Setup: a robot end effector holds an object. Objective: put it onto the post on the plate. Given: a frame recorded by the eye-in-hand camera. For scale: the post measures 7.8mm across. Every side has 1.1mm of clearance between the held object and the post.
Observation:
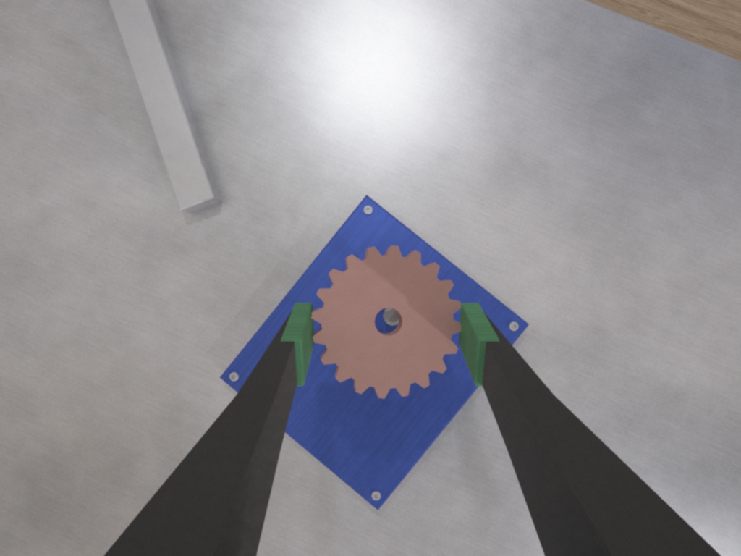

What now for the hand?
Swing the object's tail end 9.1 degrees to the left, pivoting on its leading end. Shift the object 2.8 mm to the right and 1.0 mm toward the top of the picture. Then slide it straight on.
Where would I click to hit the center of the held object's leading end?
(385, 320)
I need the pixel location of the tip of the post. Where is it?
(392, 315)
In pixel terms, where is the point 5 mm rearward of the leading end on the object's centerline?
(387, 321)
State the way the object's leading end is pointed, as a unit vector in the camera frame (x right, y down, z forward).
[-0.11, 0.02, 0.99]
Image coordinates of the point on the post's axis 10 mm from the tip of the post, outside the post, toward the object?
(392, 317)
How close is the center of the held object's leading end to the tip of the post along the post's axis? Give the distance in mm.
Hard to tell when looking along the axis: probably 0 to 20 mm. A side view would settle it.
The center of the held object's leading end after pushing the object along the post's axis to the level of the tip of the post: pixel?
(385, 318)
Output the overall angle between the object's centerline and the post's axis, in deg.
9.1 degrees
